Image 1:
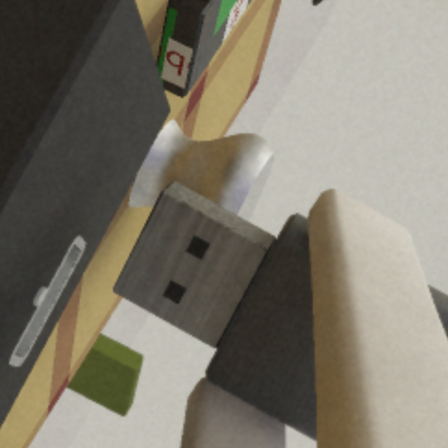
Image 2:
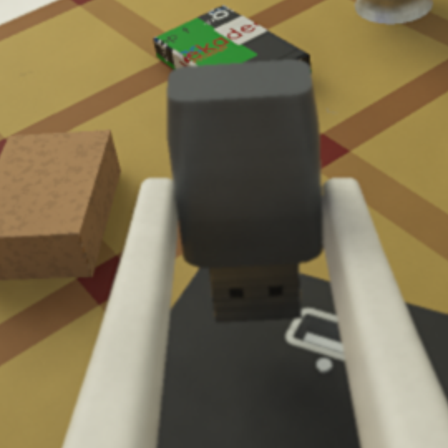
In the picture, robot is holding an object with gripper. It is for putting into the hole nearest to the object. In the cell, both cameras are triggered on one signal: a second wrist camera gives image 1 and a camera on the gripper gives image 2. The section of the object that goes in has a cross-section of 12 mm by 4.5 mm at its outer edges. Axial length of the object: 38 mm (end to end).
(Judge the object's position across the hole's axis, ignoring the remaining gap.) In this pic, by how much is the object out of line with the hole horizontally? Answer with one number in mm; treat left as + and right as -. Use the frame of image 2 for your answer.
+10.6 mm
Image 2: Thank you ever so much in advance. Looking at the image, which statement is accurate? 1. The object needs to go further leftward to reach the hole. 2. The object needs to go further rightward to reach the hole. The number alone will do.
2
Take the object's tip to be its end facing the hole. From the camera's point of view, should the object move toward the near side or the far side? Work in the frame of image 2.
Toward the near side.
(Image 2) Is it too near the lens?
No
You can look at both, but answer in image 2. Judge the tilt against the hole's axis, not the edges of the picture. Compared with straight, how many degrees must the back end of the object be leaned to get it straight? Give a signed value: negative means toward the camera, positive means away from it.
-1.9°
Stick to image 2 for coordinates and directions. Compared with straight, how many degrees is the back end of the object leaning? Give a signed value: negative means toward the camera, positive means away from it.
+1.9°
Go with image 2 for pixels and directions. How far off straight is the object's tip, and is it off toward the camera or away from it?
1.9°, toward the camera
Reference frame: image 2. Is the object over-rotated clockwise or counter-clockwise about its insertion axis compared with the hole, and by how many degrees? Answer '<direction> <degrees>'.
counter-clockwise 27.6
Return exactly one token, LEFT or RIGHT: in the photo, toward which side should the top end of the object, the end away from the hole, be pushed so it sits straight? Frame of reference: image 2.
LEFT
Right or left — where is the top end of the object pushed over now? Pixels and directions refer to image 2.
It is pushed over to the right.
